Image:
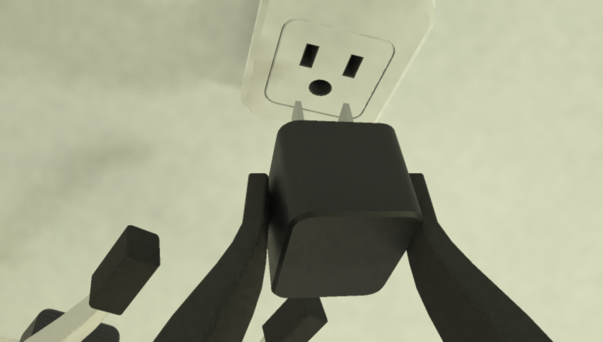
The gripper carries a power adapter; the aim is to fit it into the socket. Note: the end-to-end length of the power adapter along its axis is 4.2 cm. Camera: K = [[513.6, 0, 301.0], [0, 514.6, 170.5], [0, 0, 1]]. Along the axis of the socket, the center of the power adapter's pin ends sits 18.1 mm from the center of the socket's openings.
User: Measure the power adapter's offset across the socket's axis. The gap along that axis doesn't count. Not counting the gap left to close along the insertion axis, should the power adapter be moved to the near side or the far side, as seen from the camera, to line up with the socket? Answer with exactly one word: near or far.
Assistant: near

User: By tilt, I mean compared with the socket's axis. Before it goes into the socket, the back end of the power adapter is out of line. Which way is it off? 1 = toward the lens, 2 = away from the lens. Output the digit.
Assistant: 1

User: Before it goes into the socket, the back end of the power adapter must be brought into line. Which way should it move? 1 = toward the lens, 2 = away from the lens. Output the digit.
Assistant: 2

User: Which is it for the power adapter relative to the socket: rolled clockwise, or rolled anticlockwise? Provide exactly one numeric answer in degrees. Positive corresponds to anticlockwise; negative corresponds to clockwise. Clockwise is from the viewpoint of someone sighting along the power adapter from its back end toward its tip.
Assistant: 4

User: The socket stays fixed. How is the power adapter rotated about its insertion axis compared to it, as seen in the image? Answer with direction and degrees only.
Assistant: counterclockwise 4 degrees

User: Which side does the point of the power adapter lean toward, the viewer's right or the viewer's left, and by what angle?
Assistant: The viewer's left, 11°

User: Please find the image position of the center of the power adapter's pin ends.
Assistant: (315, 123)

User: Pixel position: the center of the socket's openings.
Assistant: (325, 74)

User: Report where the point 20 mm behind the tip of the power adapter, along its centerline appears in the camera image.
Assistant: (327, 182)

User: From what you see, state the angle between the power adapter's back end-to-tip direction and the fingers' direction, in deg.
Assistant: 15 degrees

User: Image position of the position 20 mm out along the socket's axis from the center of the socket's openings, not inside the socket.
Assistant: (322, 127)

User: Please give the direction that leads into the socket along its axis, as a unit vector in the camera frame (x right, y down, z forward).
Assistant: [0.07, -0.82, 0.57]

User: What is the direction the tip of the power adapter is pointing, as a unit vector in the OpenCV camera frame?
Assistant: [-0.12, -0.77, 0.63]

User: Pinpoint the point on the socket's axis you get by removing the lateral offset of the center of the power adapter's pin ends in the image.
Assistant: (323, 122)

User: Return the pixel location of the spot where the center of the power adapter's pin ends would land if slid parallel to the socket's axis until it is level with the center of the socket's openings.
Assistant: (319, 75)

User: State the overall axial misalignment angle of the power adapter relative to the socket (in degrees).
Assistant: 12 degrees
